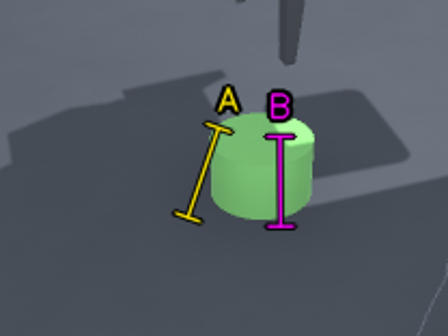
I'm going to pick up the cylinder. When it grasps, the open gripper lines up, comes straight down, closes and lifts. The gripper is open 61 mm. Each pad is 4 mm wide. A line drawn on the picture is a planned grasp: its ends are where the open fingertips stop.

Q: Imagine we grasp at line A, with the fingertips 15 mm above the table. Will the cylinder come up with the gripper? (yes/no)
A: no
